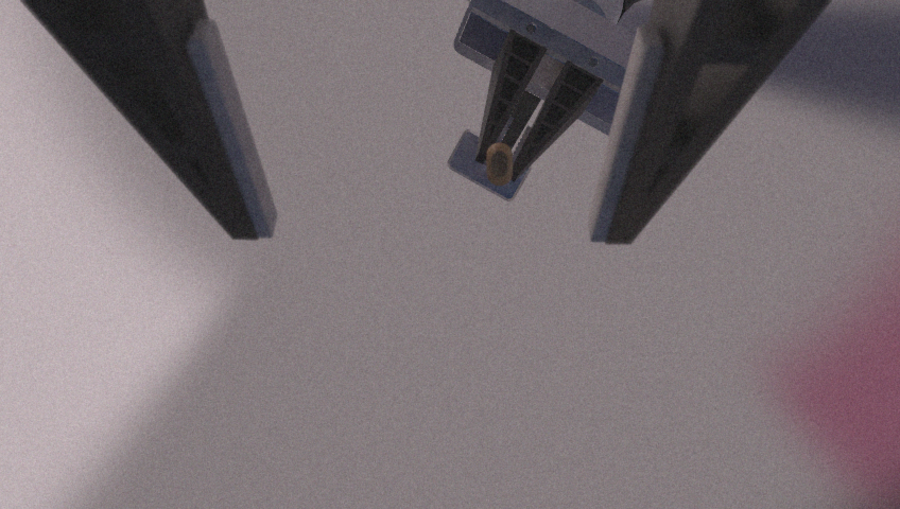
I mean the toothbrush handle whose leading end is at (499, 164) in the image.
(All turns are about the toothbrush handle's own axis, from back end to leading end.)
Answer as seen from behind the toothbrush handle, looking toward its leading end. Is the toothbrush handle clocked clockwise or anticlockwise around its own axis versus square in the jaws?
clockwise
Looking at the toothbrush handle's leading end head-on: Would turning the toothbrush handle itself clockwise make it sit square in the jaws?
yes
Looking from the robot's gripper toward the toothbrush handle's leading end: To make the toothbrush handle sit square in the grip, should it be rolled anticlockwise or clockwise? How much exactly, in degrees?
anticlockwise, 30 degrees
